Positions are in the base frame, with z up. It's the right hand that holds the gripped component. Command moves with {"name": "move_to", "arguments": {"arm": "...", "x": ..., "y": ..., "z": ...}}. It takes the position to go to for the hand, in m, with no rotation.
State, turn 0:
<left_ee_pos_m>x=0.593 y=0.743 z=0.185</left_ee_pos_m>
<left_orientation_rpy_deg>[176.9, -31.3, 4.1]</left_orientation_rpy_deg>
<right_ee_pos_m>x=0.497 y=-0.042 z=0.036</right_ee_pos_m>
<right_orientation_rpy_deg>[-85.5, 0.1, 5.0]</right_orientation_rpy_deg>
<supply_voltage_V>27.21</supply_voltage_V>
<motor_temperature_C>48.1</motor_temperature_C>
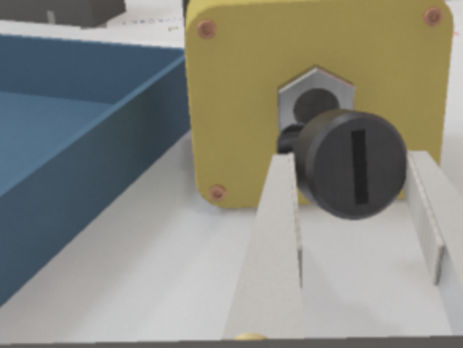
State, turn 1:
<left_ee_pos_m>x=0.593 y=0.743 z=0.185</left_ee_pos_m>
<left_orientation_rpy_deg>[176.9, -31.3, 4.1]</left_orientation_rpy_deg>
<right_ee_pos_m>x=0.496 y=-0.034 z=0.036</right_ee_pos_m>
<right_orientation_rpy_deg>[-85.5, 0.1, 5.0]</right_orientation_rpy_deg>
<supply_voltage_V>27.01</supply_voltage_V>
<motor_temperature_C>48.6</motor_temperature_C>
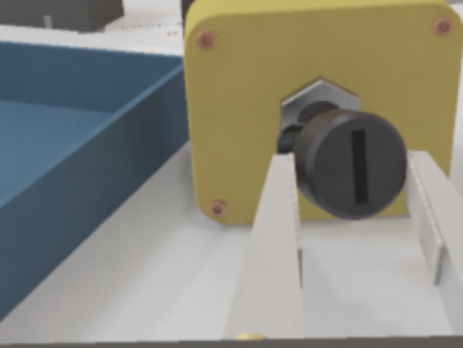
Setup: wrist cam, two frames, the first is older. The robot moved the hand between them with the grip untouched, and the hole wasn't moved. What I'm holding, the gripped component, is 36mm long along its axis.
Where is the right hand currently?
x=0.496 y=-0.034 z=0.036

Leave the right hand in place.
{"name": "move_to", "arguments": {"arm": "right", "x": 0.496, "y": -0.034, "z": 0.036}}
